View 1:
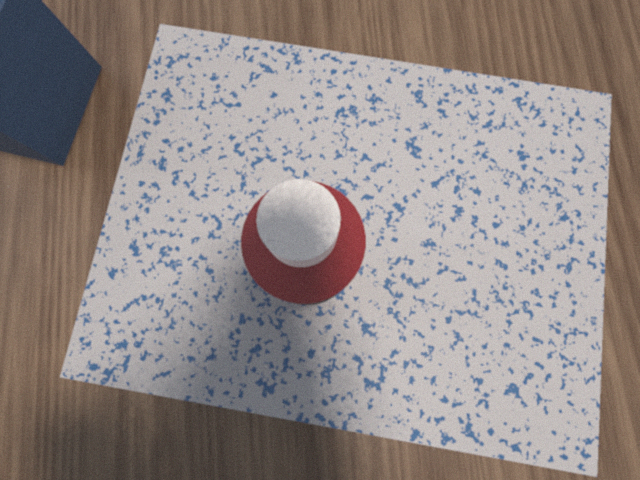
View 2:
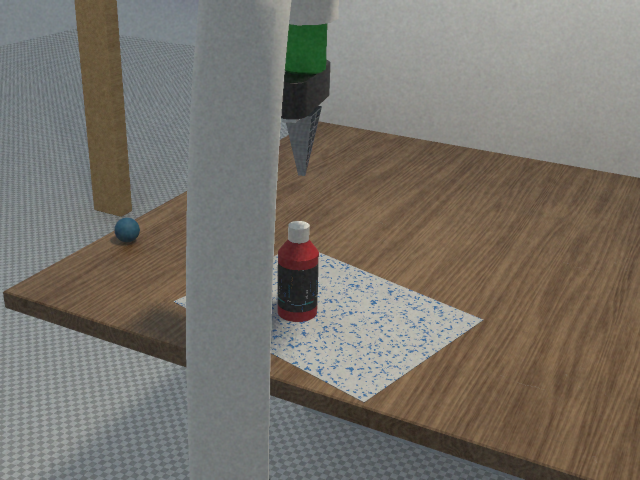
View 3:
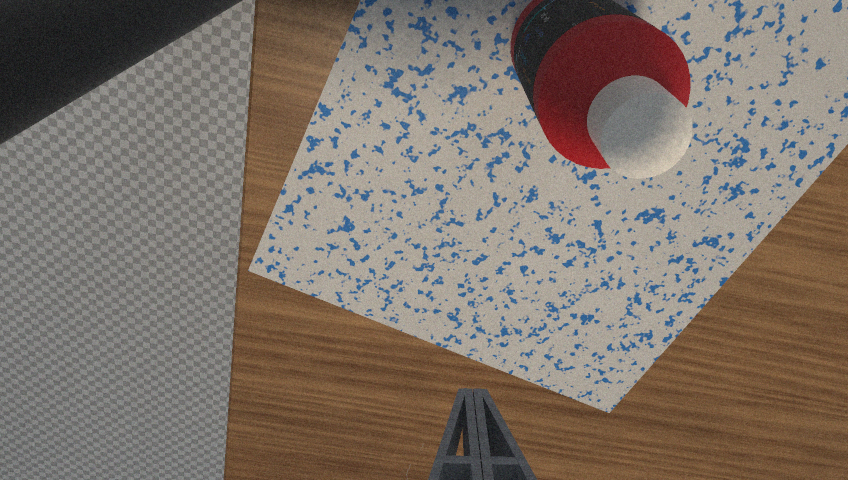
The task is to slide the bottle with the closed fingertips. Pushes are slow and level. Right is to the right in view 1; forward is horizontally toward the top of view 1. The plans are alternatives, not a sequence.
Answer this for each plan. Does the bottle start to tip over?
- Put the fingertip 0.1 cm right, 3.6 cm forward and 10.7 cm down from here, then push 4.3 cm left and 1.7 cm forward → Yes.
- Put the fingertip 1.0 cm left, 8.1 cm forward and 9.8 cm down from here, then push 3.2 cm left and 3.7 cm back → Yes.
